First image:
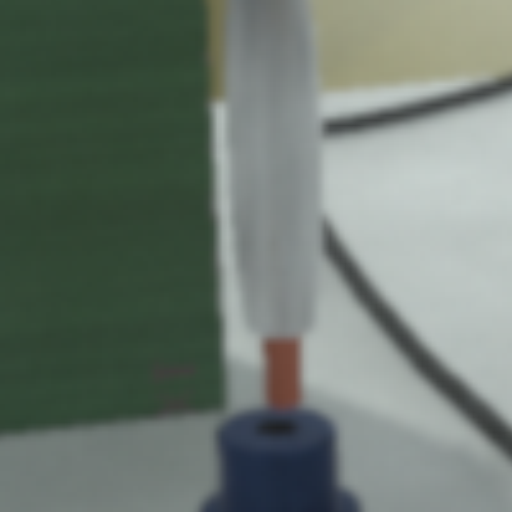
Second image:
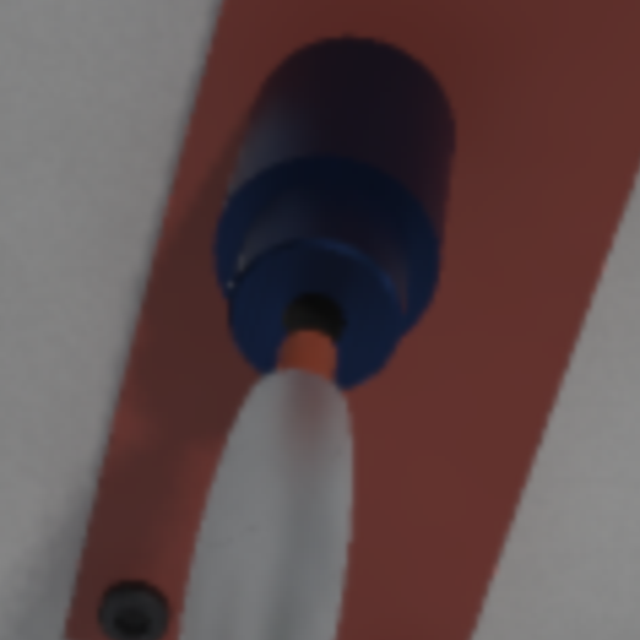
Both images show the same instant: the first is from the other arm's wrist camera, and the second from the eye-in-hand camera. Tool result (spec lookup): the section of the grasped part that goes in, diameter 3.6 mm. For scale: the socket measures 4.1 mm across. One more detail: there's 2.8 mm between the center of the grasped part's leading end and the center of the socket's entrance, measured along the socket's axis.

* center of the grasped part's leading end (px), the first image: (283, 401)
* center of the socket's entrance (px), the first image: (276, 427)
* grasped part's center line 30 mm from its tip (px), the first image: (271, 79)
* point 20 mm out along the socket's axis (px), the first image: (268, 219)
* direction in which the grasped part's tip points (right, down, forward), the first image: [0.04, 0.91, 0.41]
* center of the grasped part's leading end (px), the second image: (308, 354)
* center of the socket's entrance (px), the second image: (314, 320)
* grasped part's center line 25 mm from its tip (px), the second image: (266, 584)
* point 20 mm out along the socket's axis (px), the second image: (281, 492)
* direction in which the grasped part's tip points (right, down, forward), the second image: [-0.12, -0.49, 0.86]
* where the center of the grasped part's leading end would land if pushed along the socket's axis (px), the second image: (312, 332)
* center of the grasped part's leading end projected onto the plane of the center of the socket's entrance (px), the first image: (285, 429)

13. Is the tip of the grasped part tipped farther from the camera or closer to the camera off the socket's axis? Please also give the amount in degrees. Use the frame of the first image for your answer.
0°
